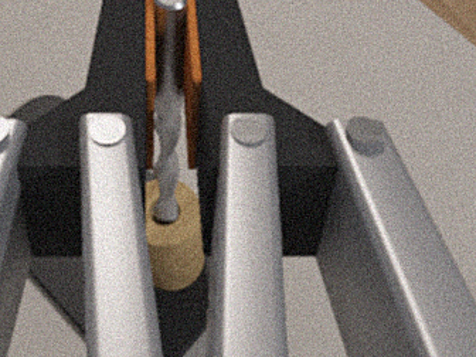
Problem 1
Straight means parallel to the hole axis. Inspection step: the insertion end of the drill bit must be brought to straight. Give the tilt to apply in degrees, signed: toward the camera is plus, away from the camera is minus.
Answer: -6°

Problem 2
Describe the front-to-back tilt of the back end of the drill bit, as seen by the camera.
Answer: Leaning away from the camera

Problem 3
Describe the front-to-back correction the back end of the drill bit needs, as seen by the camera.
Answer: Leaning toward the camera

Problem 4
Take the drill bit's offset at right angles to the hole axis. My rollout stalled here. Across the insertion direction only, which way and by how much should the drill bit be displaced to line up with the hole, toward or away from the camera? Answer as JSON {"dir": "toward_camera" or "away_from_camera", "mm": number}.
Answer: {"dir": "away_from_camera", "mm": 4.2}

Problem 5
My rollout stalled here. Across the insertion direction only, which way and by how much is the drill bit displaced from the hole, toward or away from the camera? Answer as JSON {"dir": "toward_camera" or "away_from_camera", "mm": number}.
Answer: {"dir": "toward_camera", "mm": 4.2}

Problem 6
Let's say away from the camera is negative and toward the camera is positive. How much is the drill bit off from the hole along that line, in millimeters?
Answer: +4.2 mm

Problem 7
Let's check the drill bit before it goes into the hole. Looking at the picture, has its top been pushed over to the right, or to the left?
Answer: Right

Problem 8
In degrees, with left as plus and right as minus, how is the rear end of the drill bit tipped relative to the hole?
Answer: -6°
